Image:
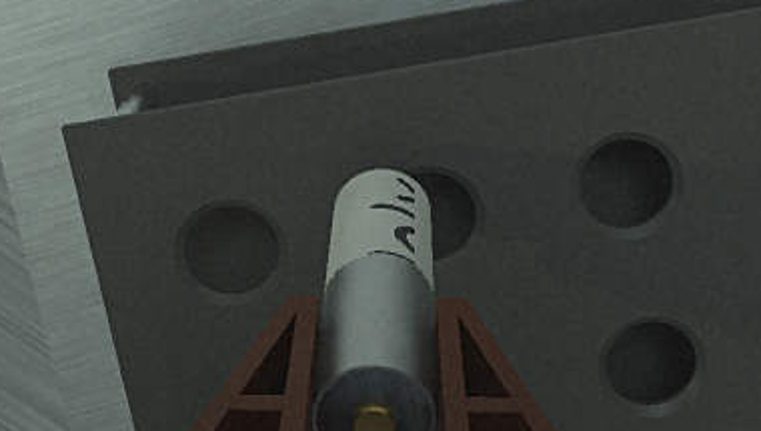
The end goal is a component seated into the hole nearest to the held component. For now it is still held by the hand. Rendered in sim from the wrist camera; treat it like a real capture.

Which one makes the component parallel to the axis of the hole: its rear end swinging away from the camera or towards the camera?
Towards
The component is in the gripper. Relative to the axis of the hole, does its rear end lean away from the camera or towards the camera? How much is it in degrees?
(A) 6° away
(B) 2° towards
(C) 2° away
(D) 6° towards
A
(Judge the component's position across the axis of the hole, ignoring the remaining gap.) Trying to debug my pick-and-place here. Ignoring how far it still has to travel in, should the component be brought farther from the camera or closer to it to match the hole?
Farther
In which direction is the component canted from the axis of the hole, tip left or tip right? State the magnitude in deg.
Right, 1°
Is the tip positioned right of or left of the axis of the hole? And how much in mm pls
Left, 7.1 mm
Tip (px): (382, 212)
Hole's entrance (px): (429, 219)
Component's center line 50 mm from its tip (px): (374, 420)
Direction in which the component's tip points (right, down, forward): [-0.02, -0.32, 0.95]
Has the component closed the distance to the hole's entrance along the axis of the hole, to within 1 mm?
No
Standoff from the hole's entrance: 9.4 mm
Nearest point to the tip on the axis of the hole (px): (430, 243)
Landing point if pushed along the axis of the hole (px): (382, 189)
